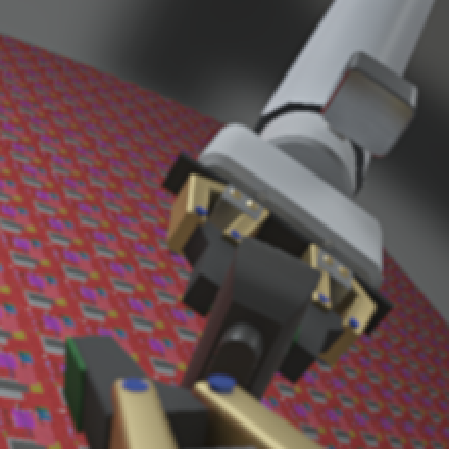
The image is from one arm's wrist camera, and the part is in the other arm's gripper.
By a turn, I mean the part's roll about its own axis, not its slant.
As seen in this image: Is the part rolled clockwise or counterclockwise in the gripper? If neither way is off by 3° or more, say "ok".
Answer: Counterclockwise
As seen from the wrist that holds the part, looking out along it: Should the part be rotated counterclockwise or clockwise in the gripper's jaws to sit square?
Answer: Counterclockwise
